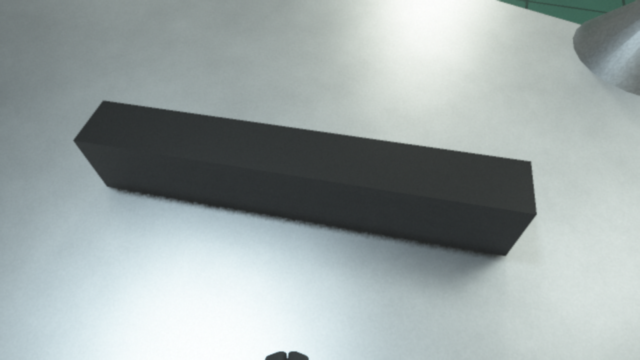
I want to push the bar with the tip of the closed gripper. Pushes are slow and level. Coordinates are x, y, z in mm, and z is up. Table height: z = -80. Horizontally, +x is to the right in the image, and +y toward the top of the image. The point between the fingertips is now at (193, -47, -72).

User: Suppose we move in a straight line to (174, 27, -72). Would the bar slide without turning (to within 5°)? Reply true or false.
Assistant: false

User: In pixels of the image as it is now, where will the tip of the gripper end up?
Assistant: (243, 131)

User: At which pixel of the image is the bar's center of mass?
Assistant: (296, 175)
